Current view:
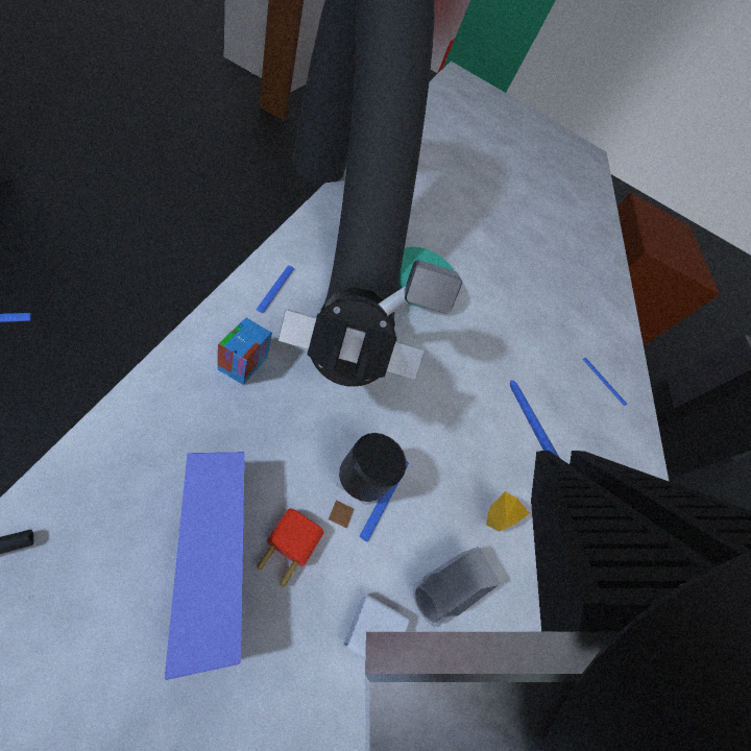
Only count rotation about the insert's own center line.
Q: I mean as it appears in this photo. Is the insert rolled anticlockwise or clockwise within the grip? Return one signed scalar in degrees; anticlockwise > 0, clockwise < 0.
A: +32
